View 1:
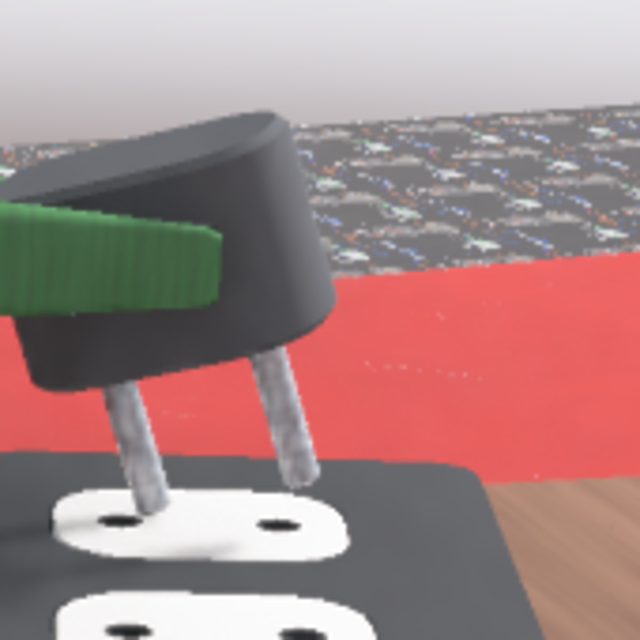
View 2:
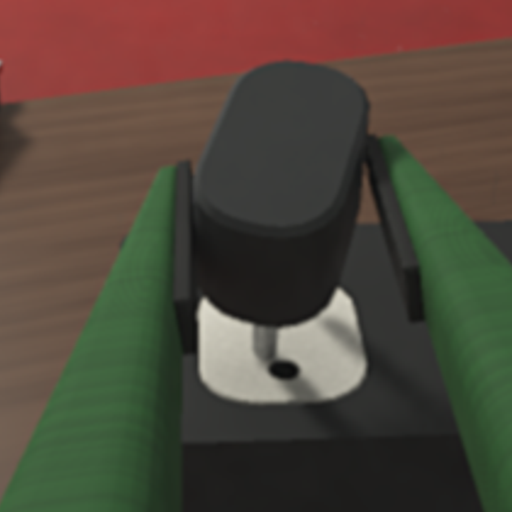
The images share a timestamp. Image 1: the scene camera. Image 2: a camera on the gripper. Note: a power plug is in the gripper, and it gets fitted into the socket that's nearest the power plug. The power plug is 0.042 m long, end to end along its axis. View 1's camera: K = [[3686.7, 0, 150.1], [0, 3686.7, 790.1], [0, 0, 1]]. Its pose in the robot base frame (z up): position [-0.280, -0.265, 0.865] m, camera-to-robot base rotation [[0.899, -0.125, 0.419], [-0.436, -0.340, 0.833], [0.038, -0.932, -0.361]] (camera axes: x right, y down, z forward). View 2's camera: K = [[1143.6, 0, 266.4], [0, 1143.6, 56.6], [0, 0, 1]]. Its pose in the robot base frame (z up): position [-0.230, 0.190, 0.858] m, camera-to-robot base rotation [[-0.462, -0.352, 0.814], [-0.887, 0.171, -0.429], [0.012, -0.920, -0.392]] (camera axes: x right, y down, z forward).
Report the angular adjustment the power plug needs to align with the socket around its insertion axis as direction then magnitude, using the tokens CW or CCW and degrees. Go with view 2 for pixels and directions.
CCW 19
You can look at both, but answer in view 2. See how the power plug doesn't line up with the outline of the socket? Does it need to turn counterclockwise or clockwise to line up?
counterclockwise
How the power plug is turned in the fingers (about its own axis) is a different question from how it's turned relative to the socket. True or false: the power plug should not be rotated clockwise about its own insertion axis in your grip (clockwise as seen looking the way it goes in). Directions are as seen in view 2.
True
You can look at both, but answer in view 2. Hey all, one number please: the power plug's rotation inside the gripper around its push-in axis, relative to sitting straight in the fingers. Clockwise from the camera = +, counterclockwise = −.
21°
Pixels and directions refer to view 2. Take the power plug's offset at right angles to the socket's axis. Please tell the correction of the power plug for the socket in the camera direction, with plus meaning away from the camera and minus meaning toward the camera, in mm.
-3.4 mm
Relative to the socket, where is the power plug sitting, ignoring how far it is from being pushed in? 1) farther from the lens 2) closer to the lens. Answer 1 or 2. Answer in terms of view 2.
1
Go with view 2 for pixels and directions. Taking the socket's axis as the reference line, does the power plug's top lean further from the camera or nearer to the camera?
Nearer
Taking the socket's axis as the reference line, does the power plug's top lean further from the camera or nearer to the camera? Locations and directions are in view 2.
Nearer
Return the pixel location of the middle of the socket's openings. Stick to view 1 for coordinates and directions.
(199, 523)
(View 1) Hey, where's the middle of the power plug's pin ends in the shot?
(228, 496)
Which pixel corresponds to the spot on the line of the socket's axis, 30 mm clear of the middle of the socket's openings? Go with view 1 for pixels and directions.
(210, 276)
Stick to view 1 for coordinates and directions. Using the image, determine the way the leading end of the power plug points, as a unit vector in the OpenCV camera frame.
[0.28, 0.90, 0.34]
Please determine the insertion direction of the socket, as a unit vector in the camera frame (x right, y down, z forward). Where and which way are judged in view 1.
[-0.04, 0.93, 0.36]
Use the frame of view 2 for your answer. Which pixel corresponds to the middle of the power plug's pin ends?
(279, 306)
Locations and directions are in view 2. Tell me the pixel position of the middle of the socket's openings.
(280, 334)
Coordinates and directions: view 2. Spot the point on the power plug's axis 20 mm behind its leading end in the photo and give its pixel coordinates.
(281, 232)
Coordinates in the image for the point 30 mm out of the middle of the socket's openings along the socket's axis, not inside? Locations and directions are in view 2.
(283, 183)
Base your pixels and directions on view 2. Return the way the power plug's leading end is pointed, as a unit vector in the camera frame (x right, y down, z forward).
[-0.01, 0.75, 0.66]
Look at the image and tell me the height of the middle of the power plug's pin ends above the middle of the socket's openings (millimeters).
3.5
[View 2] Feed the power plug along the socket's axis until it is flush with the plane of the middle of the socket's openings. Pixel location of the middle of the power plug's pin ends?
(279, 323)
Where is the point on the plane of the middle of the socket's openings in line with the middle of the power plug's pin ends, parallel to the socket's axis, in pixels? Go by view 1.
(227, 524)
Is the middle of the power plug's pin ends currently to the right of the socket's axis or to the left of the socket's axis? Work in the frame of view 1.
Right
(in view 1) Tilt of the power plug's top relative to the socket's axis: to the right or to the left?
Left
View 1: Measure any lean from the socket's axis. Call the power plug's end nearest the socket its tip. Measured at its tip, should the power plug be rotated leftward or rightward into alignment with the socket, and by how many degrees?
Leftward, 18°
